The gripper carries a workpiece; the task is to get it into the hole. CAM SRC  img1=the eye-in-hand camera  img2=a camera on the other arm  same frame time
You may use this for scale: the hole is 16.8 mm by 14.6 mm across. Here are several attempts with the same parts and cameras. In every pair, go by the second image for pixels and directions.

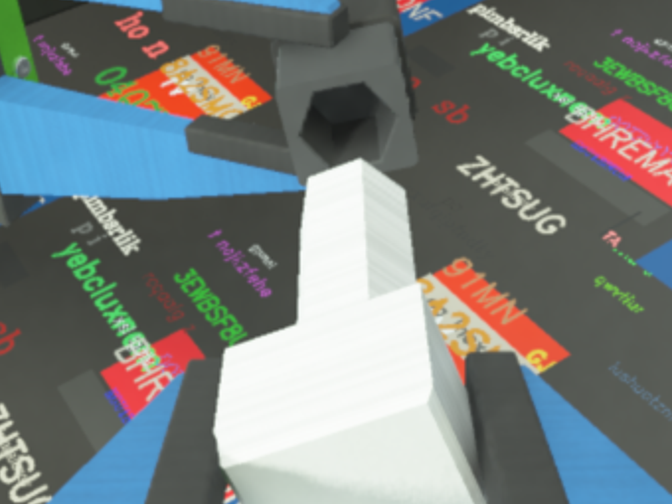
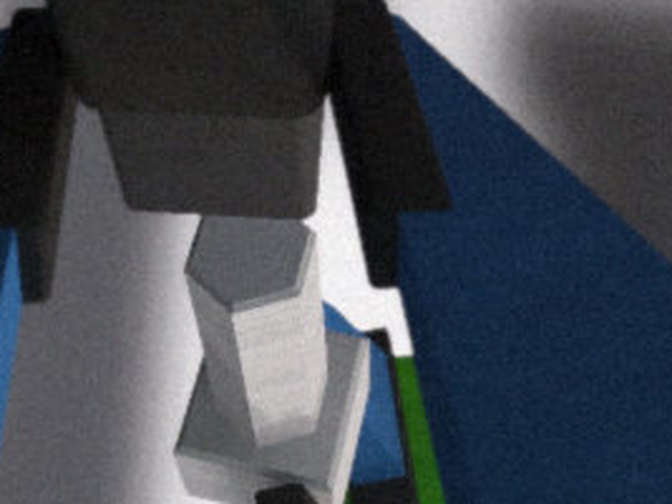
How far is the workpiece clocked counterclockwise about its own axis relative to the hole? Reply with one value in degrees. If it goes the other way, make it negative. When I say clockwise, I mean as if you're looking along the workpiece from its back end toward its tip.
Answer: 10
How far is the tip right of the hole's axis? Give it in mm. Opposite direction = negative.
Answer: 0
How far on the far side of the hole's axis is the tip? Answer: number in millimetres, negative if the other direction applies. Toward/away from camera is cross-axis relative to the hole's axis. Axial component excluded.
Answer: 0

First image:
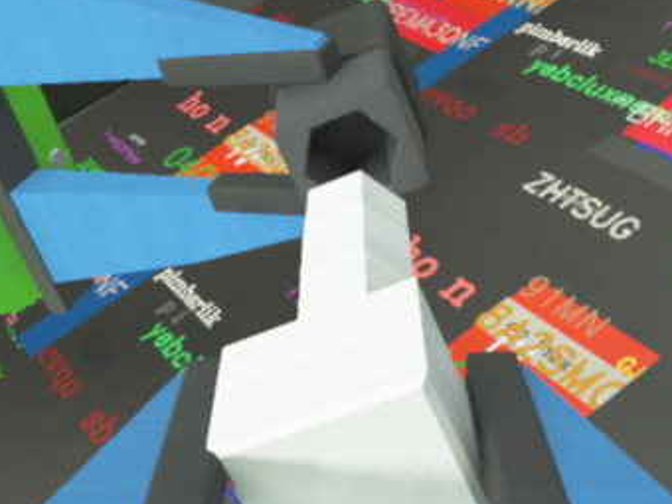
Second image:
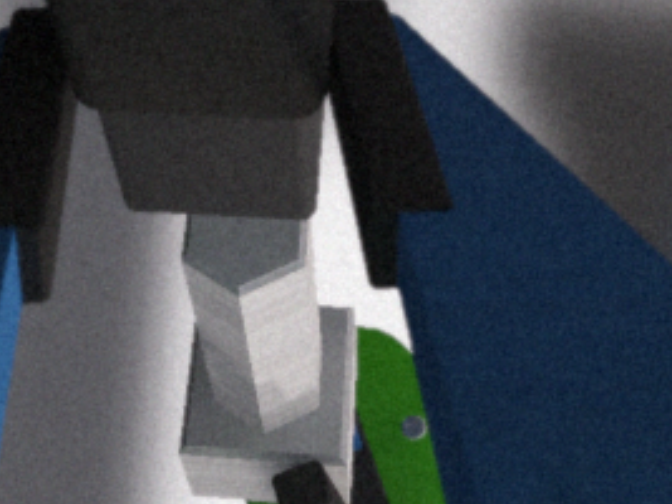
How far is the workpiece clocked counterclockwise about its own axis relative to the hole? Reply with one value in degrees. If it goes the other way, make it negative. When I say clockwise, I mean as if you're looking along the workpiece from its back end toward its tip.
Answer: 0
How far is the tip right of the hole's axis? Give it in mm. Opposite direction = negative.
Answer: 0
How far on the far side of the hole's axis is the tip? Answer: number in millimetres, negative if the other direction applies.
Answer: 0

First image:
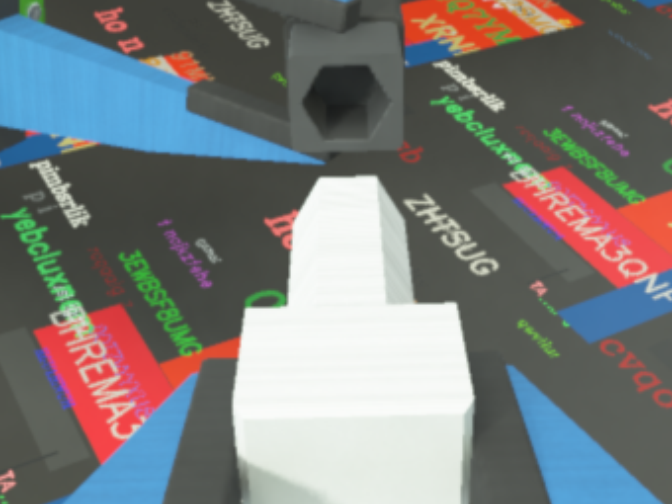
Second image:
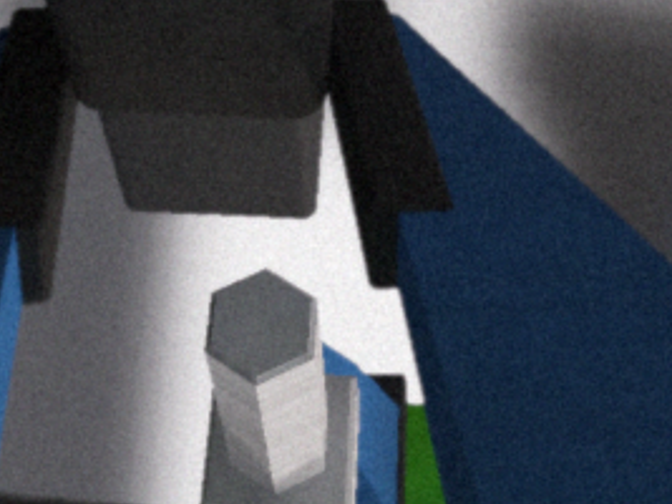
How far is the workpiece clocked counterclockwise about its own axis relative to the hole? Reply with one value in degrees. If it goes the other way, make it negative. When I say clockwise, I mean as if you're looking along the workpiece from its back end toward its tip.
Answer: 0
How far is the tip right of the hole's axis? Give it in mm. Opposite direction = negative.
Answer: 0
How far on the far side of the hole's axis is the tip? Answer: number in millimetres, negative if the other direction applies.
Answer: 0

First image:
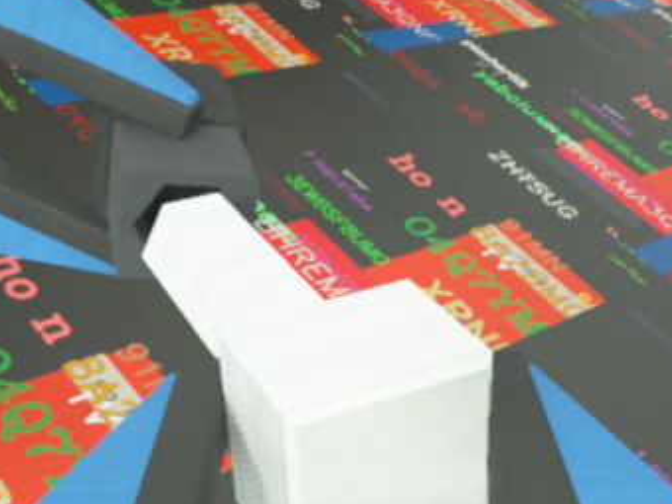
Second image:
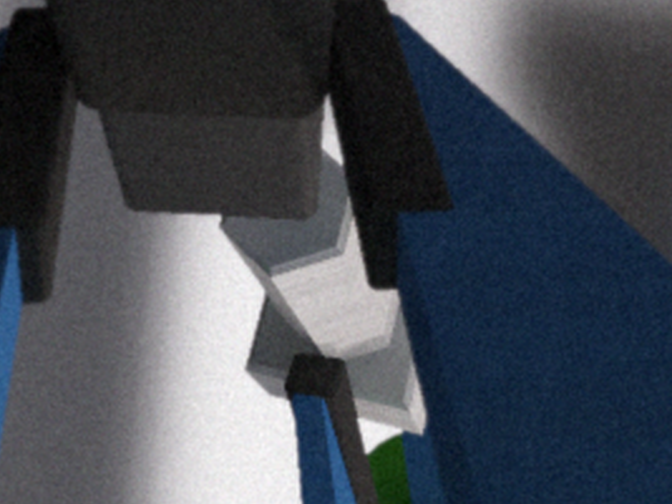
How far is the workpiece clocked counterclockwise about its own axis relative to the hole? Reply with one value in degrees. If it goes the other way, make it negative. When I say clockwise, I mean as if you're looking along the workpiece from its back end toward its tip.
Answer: 12
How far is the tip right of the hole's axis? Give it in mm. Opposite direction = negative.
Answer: 5
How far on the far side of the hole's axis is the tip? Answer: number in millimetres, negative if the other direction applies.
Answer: -2

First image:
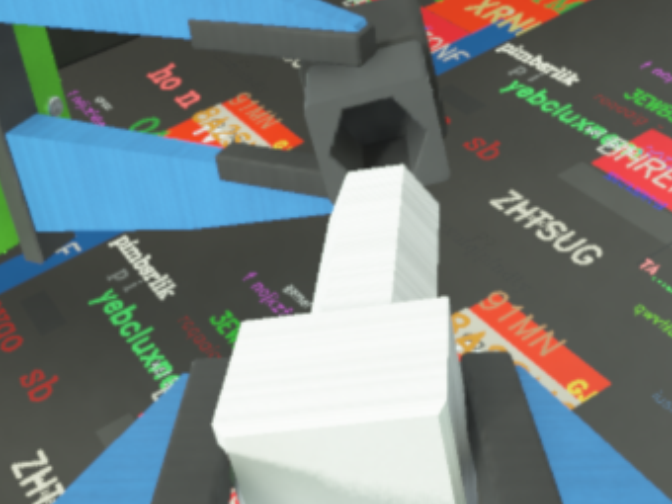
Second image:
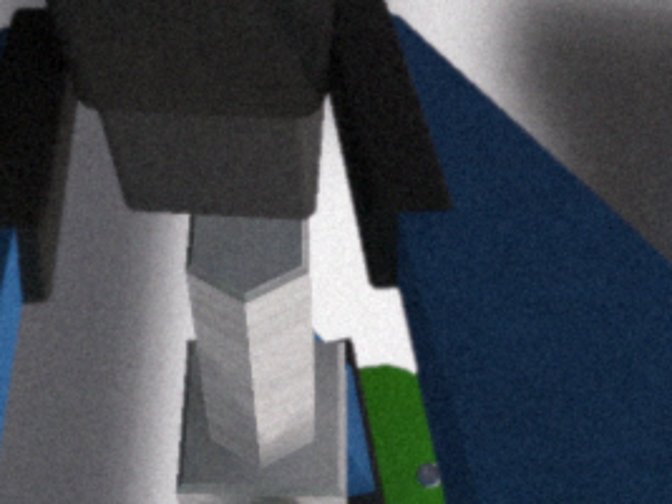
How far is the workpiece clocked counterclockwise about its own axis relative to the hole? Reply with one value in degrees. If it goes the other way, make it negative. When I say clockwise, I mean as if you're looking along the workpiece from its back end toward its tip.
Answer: -3
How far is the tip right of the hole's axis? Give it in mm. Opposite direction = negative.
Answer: 0
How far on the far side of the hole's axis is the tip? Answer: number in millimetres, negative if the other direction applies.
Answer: 0
